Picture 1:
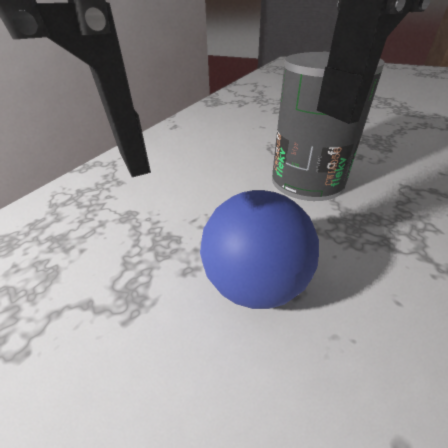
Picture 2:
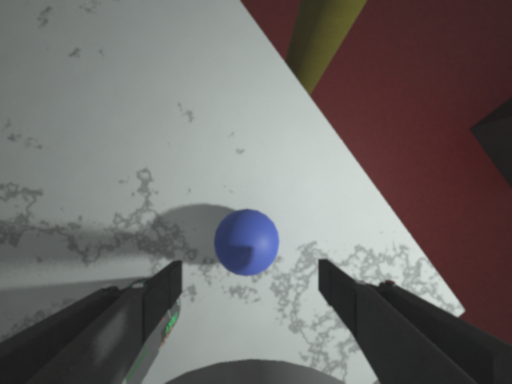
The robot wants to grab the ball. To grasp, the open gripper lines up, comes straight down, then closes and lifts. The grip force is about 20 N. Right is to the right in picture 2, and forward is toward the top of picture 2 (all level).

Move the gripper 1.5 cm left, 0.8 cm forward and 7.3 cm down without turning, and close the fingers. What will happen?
It's held firmly, and lifts cleanly.

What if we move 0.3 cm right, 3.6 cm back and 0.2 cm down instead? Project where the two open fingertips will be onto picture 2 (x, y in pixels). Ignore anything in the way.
(187, 324) and (321, 321)

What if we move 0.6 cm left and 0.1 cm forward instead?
(174, 274) and (309, 272)

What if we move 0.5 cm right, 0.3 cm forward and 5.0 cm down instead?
(205, 251) and (304, 250)

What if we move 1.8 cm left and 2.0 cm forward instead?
(157, 249) and (293, 247)

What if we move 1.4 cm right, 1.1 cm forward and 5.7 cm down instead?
(216, 241) and (312, 240)

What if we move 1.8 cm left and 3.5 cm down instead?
(176, 259) and (285, 258)

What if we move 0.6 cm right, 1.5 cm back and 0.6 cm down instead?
(193, 292) and (323, 289)
